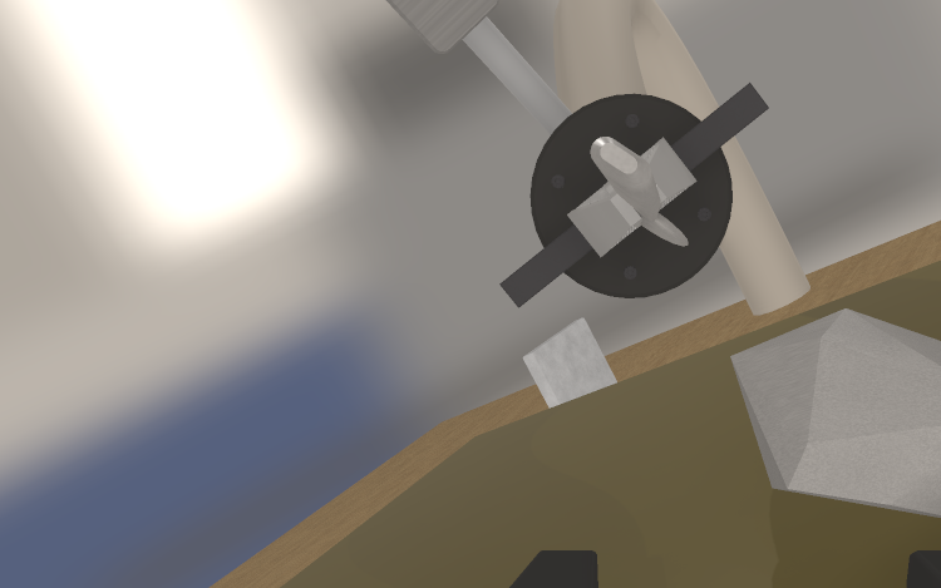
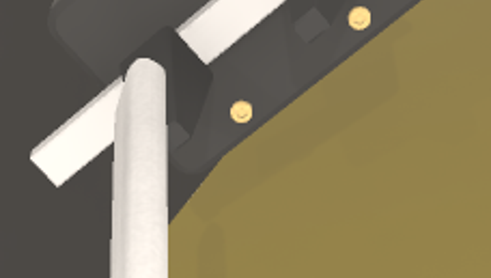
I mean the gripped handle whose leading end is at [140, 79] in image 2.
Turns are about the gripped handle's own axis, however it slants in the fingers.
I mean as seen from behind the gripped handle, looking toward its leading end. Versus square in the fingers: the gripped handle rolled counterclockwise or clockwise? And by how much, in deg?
clockwise, 18°
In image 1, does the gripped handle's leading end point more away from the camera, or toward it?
toward
